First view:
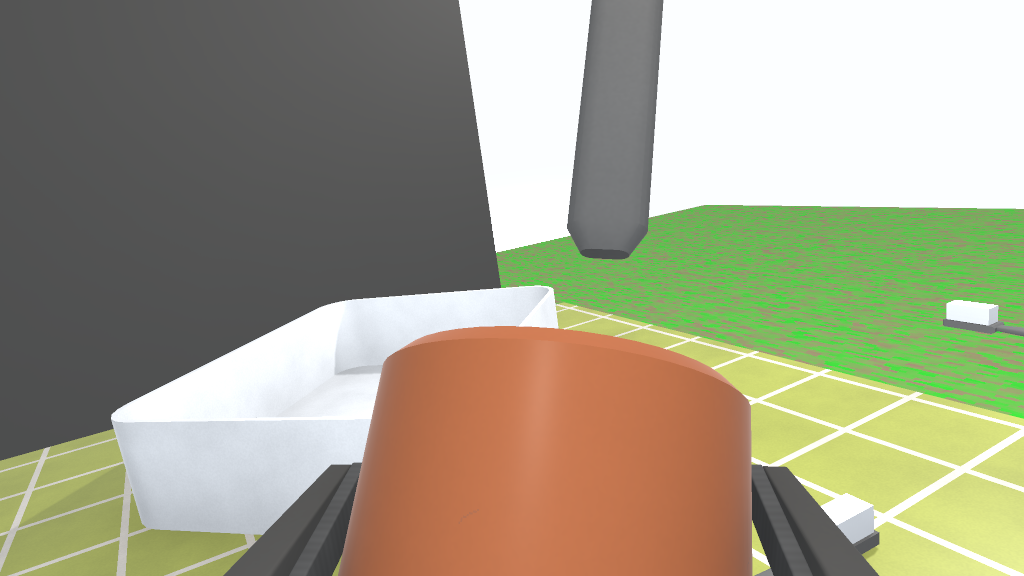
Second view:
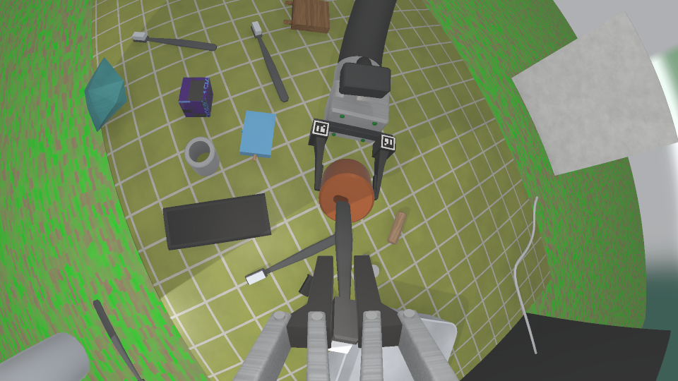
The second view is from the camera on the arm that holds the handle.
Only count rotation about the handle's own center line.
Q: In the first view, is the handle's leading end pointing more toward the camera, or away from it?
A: toward

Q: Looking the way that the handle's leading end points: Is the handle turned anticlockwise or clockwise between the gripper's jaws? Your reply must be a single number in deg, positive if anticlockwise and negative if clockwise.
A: -18

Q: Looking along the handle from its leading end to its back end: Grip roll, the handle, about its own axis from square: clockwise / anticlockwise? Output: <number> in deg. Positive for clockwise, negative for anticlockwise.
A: -18

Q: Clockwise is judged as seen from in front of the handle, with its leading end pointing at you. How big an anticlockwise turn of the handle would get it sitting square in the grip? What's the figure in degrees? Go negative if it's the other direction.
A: -18

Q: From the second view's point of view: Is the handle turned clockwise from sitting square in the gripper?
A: yes
